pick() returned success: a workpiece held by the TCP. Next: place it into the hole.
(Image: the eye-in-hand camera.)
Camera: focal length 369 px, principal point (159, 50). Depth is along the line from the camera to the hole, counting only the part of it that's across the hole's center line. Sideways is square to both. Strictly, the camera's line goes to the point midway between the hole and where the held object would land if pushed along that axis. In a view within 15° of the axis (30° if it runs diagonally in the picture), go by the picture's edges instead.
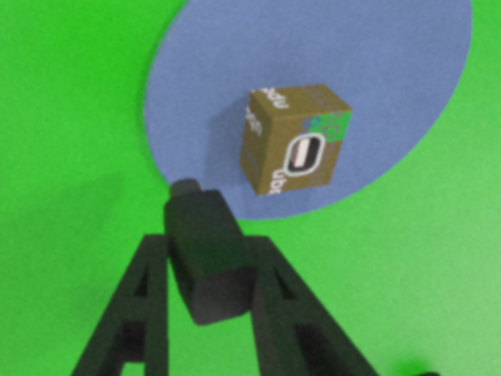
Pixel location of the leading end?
(183, 196)

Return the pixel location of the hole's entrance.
(303, 155)

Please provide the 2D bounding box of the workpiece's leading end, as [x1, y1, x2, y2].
[168, 177, 198, 215]

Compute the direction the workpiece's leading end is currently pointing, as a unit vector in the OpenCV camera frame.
[-0.23, -0.34, 0.91]

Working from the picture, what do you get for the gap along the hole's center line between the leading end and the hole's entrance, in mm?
1.9 mm

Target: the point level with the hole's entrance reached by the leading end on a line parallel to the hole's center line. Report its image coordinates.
(181, 189)

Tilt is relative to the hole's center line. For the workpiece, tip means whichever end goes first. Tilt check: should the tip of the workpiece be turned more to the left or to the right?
right

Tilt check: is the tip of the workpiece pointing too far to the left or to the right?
left

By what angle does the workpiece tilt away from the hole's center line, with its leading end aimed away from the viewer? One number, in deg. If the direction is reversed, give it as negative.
5

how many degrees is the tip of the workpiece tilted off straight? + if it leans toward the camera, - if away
-5°

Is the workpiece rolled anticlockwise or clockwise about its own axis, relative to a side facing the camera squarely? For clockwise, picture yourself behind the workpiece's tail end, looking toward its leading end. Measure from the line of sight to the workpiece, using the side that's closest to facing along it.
Clockwise

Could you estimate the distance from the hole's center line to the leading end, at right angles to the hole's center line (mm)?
30.6 mm
